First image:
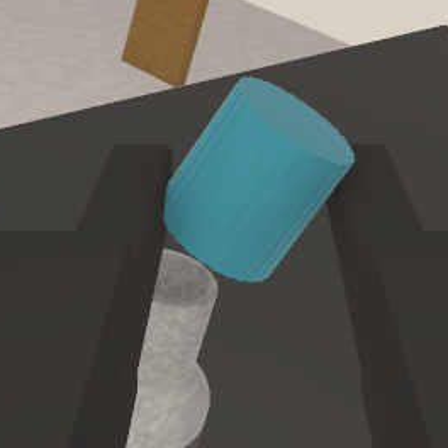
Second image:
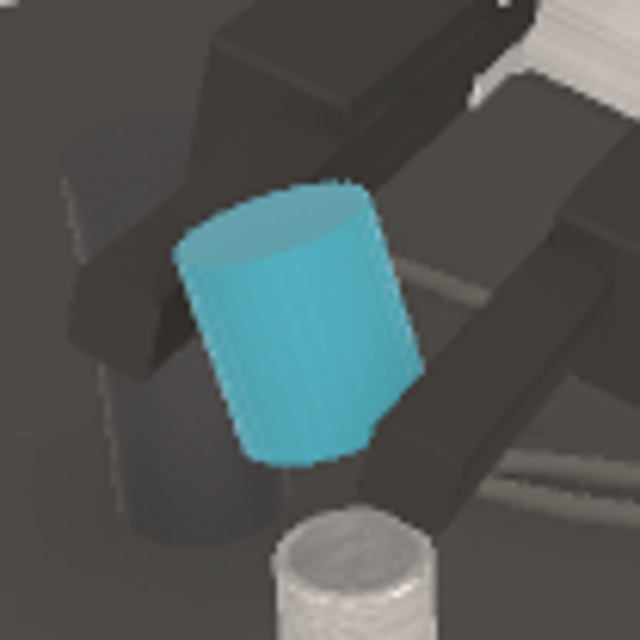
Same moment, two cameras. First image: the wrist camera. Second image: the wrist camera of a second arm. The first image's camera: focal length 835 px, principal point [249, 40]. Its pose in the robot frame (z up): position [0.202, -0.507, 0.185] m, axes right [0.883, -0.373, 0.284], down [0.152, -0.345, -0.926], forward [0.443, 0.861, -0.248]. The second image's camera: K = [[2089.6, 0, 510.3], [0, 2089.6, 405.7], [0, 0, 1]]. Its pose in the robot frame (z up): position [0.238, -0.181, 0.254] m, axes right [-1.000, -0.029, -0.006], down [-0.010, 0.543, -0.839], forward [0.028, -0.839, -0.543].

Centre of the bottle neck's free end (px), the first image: [169, 275]
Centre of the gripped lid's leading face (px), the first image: [215, 233]
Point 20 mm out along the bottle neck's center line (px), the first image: [198, 180]
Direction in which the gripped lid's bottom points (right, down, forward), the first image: [-0.55, 0.80, 0.23]
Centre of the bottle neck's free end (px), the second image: [353, 553]
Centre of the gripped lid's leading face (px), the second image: [336, 416]
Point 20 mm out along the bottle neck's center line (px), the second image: [345, 414]
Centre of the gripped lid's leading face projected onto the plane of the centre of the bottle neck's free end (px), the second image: [342, 513]
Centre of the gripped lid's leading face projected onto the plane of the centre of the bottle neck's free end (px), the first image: [193, 302]
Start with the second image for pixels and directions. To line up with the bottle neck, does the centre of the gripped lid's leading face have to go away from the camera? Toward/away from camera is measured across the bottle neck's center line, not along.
No
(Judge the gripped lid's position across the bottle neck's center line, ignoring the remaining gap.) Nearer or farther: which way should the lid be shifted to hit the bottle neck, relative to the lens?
Nearer
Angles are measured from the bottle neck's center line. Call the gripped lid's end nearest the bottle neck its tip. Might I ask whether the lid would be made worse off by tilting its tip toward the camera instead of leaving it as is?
Yes
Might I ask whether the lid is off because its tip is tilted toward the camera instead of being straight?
Yes
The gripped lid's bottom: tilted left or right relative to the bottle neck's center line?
Right
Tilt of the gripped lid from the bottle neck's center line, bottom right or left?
Right
